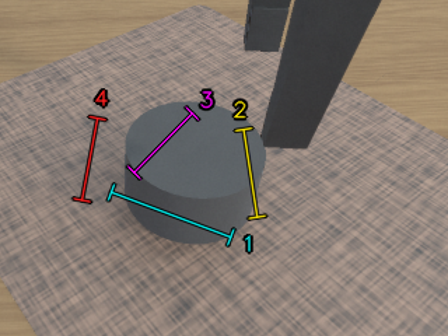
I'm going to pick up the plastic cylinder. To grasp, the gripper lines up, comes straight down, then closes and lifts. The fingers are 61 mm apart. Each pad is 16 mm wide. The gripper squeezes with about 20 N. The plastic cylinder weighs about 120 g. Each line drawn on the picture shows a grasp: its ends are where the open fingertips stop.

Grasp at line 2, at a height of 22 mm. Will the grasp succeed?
No
